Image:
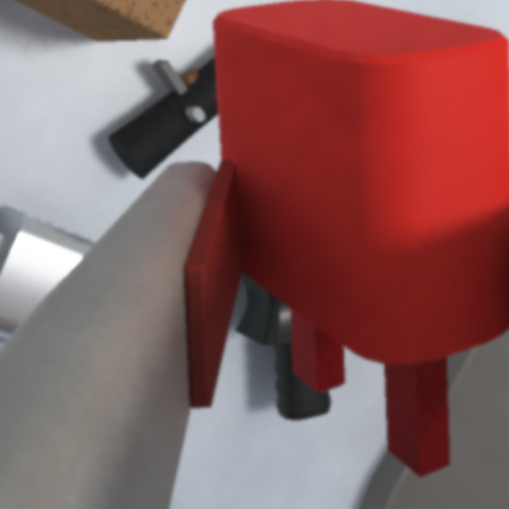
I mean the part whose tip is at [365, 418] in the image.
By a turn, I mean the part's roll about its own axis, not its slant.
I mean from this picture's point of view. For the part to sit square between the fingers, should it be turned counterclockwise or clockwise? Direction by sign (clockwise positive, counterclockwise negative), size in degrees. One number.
+31
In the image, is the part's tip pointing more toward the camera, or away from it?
away
